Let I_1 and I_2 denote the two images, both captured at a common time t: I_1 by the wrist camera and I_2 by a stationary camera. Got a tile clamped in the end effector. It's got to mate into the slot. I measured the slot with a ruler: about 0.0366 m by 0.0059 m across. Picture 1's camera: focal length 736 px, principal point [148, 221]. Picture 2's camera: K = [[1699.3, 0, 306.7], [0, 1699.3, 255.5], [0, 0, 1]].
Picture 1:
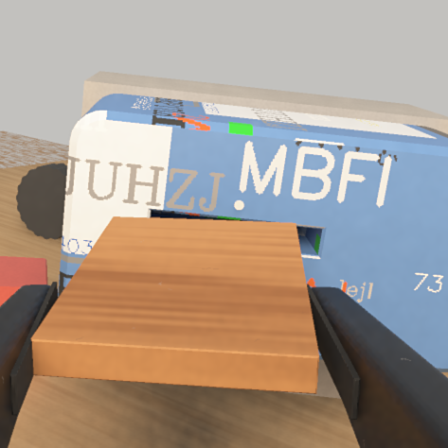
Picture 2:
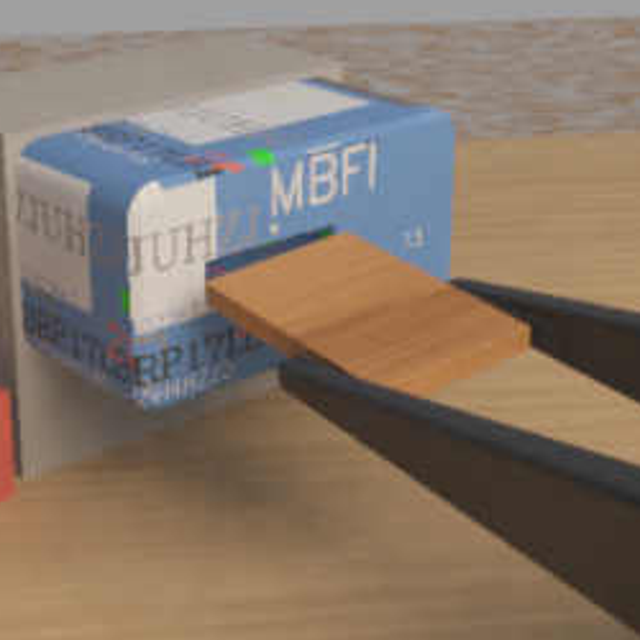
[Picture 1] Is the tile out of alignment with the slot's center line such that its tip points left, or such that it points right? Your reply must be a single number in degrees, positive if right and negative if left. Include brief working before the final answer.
Tip at [202, 231]
50 mm back along its center line: [176, 342]
If it were straight, that would be at [219, 333]
The difference has a component of 44.0 px left
At about 7.53 px/mm, that's 44.0 / 7.53 = 5.8 mm
Its back end leans asin(5.8 / 50) = 7° that way, so its tip points right
=> +7

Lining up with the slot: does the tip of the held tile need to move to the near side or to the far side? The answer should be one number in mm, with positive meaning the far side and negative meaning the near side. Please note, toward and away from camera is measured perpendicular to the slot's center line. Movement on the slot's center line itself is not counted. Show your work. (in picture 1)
Picture 1: tip at [202, 231], slot at [234, 233]
Picture 2: tip at [277, 266], slot at [273, 256]
Let g be the gap along the axis, d the offset away from picture 1's camera, and s the offset to the right in picture 1
s ≈ -6.3 mm
In picture 1 it looks -2.3 mm out along the axis: 0.28 g + 0.96 d + 0.07 s = -2.3
In picture 2 it looks 1.6 mm out along the axis: 0.71 g + 0.54 d + 0.45 s = 1.6
Solving: g = 9.9 mm, d = -4.8 mm
=> +4.8

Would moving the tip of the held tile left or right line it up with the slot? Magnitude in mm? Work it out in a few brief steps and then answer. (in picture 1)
Tip at [202, 231], slot at [234, 233]
Gap along the axis ≈ 10.1 mm
Pushed straight in, it lands at [200, 218]
Its miss has a component of 29.7 px left
Scale that way ≈ 4.75 px/mm
Offset = 29.7 / 4.75 = 6.3 mm
=> Right, 6.3 mm

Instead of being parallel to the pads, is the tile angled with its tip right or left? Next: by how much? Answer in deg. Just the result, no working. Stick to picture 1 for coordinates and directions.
Right, 6°

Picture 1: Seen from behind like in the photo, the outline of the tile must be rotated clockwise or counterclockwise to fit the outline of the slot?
clockwise

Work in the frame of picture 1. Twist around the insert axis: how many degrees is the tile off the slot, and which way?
6°, counterclockwise

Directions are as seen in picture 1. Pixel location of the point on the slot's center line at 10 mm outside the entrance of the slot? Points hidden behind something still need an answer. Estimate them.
[239, 247]

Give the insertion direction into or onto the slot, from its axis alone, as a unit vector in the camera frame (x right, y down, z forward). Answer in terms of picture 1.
[0.03, -0.25, 0.97]

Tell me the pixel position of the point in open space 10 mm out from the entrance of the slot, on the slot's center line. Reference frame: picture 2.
[304, 269]

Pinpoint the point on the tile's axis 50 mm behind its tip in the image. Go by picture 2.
[432, 355]

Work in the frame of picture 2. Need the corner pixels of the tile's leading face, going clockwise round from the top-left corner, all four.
[204, 281], [346, 230], [347, 252], [206, 304]

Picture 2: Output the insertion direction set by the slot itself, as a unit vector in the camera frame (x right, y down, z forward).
[-0.67, -0.26, 0.69]

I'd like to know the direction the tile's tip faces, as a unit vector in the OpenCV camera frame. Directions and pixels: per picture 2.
[-0.59, -0.32, 0.74]

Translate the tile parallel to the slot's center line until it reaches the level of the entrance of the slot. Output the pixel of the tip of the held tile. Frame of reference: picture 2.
[246, 254]

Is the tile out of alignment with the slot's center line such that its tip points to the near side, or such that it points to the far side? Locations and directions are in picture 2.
Far side

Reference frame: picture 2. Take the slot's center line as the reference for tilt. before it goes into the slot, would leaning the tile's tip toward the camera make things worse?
no

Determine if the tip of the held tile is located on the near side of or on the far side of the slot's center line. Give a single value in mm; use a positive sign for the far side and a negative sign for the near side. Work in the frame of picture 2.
-7.8

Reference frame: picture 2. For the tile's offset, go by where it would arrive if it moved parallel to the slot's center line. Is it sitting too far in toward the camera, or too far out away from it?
Too far in toward the camera
